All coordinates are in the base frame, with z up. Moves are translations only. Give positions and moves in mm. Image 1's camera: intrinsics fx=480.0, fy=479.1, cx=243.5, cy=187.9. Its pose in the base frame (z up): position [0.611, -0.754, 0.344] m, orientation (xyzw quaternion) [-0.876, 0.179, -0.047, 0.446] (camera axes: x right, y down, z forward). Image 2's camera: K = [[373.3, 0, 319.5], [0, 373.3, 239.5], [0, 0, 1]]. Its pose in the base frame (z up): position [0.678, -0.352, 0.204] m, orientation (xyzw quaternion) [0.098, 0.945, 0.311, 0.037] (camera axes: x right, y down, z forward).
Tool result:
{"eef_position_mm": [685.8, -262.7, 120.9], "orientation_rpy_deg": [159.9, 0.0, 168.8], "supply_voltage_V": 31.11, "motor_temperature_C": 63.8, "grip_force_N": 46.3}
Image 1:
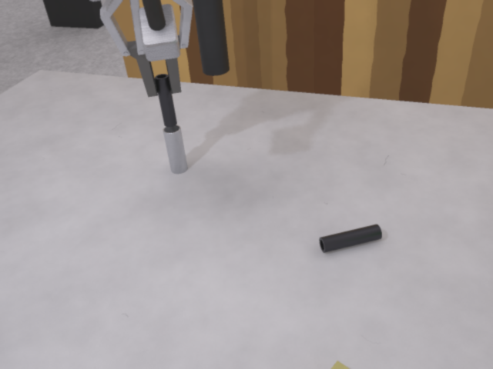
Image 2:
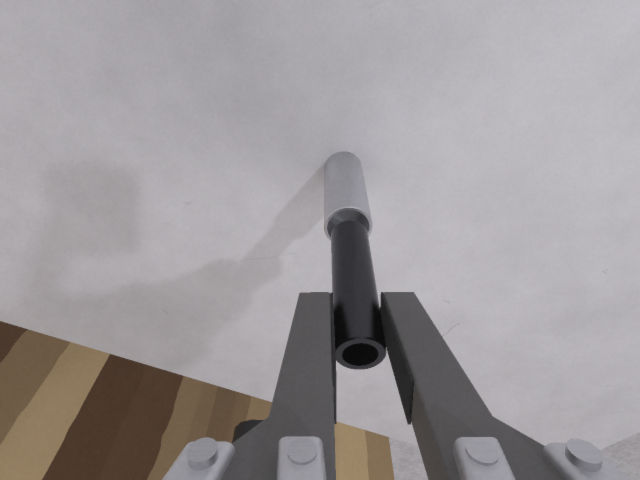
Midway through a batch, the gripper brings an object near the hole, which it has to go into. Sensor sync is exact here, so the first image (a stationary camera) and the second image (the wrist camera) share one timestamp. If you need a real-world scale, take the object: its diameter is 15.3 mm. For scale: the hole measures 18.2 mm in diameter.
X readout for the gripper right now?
685.8 mm
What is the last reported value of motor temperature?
63.8 C
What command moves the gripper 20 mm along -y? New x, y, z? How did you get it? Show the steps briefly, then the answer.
Now at [685.8, -262.7, 120.9]
Move by [0.0, -20.0, 0.0]
x: 685.8 + 0.0 = 685.8
y: -262.7 - 20.0 = -282.7
z: 120.9 + 0.0 = 120.9
Answer: [685.8, -282.7, 120.9]
